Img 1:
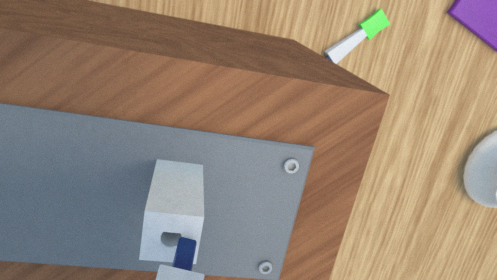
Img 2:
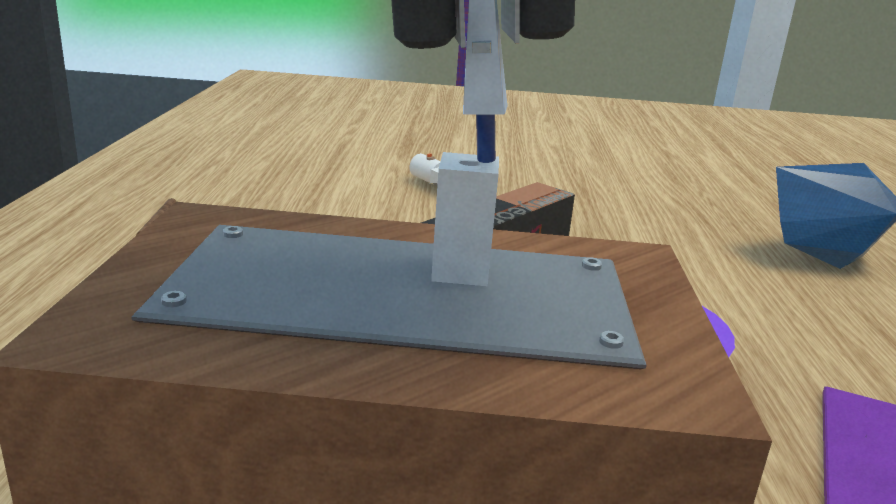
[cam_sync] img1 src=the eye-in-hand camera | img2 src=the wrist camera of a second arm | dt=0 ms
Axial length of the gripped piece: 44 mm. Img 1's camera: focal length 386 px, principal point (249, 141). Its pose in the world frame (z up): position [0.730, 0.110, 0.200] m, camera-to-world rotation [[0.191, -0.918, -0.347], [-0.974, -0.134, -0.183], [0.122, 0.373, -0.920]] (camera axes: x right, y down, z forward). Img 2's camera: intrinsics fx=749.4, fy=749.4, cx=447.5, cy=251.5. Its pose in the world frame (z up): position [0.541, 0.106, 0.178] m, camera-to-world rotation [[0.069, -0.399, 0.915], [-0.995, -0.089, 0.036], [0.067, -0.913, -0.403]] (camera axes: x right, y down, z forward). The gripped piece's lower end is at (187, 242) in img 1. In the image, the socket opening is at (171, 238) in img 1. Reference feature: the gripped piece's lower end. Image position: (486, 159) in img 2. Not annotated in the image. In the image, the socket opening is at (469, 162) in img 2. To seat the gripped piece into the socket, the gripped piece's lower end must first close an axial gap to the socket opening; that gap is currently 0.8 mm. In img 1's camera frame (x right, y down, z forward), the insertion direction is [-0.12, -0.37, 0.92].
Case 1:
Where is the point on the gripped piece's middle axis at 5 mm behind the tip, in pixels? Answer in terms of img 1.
(183, 260)

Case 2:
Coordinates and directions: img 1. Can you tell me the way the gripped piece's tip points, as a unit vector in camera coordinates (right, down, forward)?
[0.00, -0.43, 0.90]

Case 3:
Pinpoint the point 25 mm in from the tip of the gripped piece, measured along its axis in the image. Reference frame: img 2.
(483, 30)

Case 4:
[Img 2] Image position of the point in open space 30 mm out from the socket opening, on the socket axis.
(482, 3)

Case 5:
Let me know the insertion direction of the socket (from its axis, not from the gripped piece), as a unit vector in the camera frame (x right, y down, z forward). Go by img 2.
[-0.07, 0.91, 0.40]

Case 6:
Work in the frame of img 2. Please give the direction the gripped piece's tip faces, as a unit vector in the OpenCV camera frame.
[0.05, 0.88, 0.47]

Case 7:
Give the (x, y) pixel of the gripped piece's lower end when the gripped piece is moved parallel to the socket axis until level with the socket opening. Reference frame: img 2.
(486, 163)

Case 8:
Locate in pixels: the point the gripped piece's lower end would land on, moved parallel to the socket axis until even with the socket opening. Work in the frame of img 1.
(187, 239)

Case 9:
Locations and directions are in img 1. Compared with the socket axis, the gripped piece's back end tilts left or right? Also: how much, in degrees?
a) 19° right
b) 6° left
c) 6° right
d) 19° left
b

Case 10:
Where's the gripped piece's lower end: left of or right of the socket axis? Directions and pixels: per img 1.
Right

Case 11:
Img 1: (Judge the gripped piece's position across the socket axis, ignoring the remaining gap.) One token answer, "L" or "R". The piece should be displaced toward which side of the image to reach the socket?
L

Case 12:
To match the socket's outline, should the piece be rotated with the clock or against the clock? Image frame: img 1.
against

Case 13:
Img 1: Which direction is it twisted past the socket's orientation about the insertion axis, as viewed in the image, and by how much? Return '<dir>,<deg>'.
clockwise,6

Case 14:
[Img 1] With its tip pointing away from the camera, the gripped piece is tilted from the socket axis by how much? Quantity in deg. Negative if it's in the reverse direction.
-5

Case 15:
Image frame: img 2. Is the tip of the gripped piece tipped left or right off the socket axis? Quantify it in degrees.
Right, 6°

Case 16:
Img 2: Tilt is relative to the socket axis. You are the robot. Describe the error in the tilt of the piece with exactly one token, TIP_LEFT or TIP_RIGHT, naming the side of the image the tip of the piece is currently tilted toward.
TIP_RIGHT
